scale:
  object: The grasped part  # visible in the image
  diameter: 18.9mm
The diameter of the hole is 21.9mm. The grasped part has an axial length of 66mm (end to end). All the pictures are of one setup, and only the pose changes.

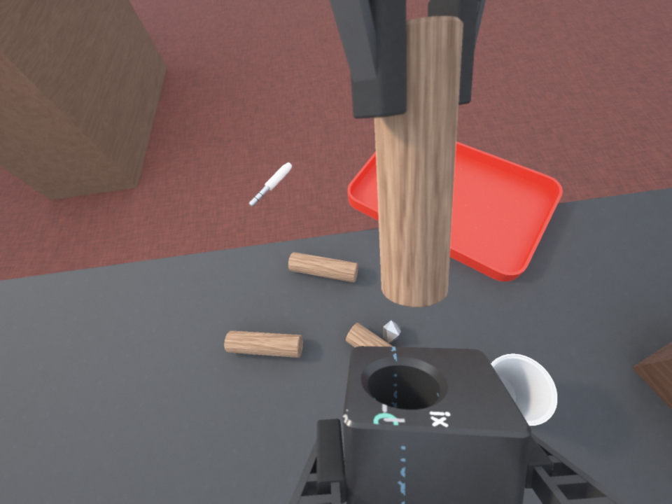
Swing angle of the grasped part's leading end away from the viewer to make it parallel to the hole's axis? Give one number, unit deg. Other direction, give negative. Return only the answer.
-12
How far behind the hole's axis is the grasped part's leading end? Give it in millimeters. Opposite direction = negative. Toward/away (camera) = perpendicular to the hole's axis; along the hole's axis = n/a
4.1
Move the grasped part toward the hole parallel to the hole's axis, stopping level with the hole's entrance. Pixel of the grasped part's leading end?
(412, 372)
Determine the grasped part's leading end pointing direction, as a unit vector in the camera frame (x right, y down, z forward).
[0.10, 0.91, 0.41]

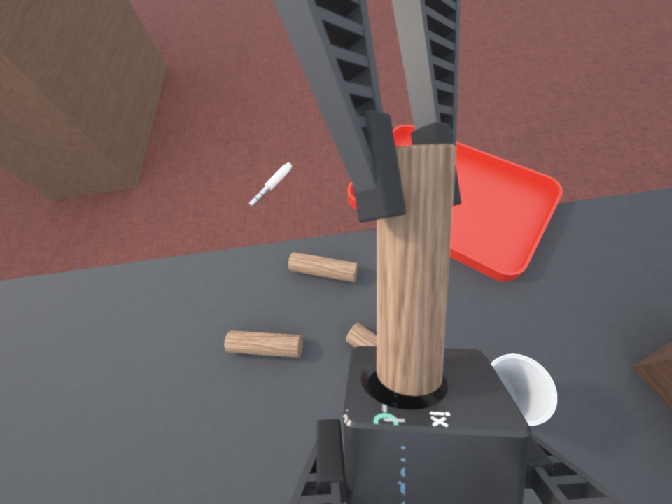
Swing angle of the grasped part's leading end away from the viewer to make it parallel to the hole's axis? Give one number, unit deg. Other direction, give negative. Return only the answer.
-2
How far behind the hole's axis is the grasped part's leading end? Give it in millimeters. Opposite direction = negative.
-1.1
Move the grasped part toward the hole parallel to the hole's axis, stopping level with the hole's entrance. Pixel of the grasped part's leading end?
(408, 382)
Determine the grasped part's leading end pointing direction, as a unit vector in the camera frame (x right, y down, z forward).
[0.04, 0.96, 0.26]

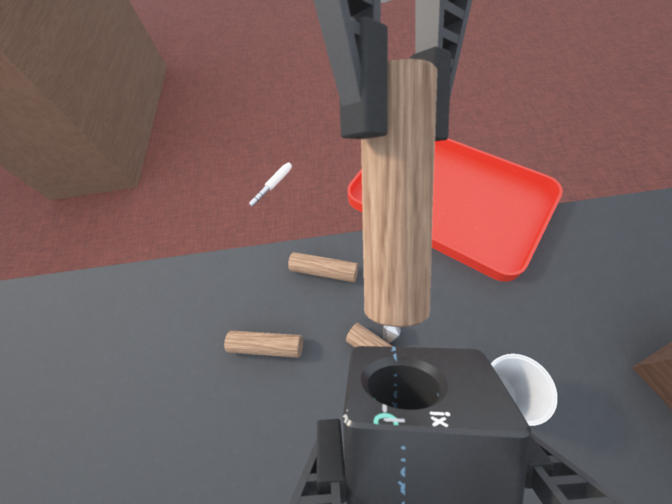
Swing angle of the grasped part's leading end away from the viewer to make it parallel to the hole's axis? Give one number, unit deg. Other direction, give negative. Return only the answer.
0
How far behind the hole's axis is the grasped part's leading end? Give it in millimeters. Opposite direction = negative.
1.6
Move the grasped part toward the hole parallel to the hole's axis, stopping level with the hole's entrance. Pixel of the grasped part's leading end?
(396, 376)
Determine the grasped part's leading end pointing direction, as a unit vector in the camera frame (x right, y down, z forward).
[0.04, 0.97, 0.22]

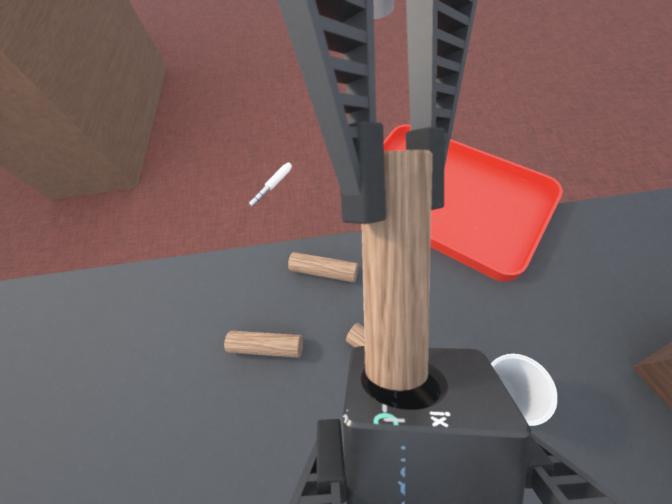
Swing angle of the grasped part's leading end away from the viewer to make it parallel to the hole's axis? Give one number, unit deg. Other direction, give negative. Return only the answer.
0
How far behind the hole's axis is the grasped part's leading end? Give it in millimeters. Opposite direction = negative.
1.5
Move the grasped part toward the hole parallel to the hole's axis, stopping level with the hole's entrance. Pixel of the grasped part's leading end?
(396, 376)
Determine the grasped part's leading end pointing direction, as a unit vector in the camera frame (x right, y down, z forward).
[0.04, 0.98, 0.21]
